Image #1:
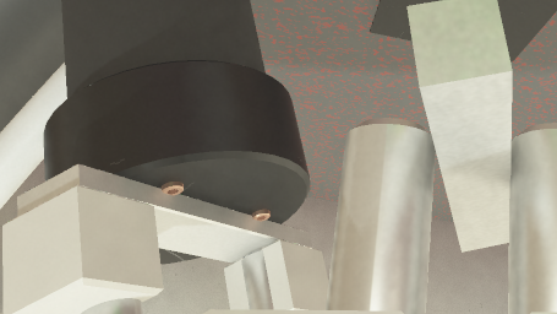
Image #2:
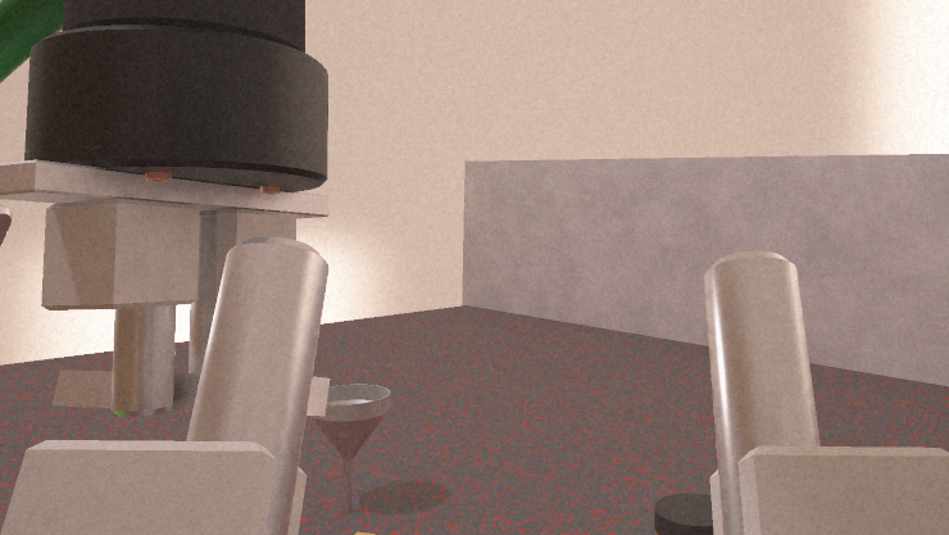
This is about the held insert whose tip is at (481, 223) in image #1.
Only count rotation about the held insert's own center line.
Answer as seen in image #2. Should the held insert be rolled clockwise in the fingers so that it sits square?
no
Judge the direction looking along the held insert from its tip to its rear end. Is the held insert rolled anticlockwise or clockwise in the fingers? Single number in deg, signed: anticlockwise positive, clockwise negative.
-12
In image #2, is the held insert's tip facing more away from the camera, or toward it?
toward
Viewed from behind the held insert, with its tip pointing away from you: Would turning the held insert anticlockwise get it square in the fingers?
no
